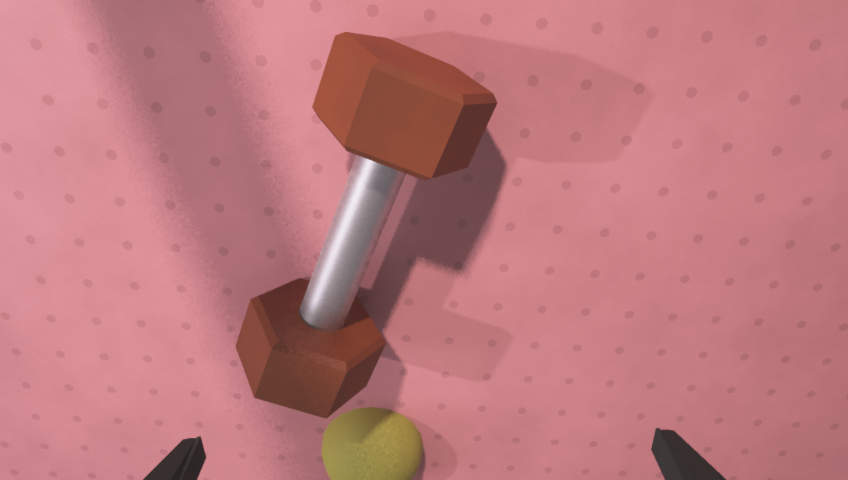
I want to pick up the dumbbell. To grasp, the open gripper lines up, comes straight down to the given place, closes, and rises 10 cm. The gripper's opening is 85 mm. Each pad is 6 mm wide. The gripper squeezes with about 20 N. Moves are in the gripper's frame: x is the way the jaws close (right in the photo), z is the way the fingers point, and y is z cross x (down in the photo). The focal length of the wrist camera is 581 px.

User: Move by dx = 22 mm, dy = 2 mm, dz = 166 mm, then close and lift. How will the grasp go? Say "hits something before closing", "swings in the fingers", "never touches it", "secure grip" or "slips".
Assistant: hits something before closing

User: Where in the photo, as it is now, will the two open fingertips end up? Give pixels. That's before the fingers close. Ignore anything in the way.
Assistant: (376, 162) and (567, 159)

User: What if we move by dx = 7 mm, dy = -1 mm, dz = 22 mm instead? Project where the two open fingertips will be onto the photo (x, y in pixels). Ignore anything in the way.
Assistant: (265, 367) and (647, 360)
